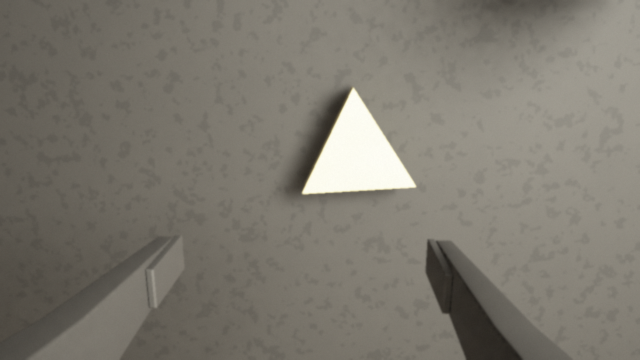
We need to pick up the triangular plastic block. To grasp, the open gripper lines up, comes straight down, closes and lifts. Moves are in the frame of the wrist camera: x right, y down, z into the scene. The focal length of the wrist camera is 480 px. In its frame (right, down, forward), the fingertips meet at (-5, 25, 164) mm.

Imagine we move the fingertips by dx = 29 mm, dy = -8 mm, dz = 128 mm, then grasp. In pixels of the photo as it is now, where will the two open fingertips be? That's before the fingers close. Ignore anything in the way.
(290, 207) and (427, 209)

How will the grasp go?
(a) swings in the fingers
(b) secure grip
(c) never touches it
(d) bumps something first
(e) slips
c

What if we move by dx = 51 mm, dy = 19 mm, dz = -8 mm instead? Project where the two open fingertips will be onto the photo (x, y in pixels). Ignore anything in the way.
(331, 314) and (589, 319)
